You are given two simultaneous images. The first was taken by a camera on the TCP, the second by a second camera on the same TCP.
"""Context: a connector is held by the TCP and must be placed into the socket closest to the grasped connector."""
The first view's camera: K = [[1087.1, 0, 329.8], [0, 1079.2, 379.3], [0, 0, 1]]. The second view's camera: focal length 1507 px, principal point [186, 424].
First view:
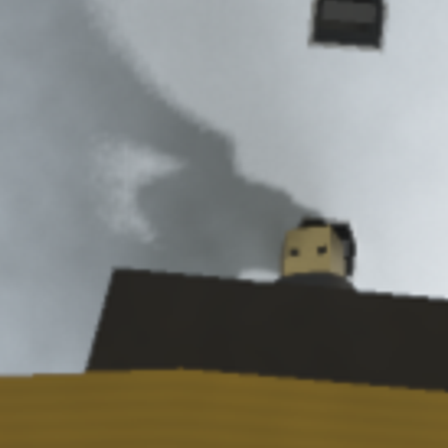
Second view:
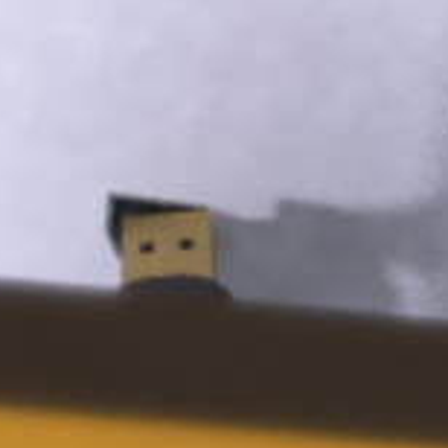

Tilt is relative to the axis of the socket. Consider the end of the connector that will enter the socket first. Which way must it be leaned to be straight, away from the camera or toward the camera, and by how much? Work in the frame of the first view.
Away from the camera, 11°
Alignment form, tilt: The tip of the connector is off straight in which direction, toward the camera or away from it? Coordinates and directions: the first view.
The tip is off straight by 11° toward the camera.
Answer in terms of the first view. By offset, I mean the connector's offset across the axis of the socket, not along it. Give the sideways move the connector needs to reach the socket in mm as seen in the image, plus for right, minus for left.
+2 mm
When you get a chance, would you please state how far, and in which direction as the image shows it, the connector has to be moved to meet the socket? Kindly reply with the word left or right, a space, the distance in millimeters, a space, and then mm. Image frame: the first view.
right 2 mm
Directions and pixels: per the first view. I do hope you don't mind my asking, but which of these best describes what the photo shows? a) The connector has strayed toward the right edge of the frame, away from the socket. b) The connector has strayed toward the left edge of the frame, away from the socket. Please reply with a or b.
b
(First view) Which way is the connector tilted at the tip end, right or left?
Right
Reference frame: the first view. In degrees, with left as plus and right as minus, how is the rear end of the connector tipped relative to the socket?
+9°
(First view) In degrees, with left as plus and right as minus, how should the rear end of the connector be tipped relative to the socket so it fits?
-9°
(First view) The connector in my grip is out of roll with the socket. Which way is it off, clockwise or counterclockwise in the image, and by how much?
Counterclockwise, by 12°.
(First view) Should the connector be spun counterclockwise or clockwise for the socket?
Clockwise
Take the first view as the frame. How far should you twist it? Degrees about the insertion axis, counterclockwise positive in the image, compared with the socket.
-12
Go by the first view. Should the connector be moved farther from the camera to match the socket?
Yes
